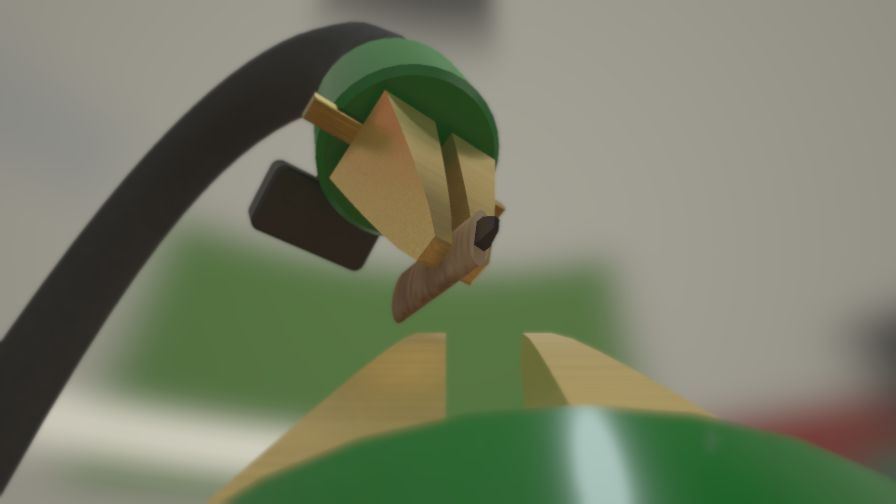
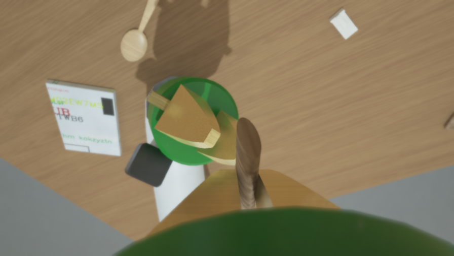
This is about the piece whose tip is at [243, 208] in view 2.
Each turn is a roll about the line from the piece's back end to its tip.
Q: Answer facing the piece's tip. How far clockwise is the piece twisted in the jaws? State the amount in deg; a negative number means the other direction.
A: 9.0
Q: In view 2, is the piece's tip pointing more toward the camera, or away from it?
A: Away
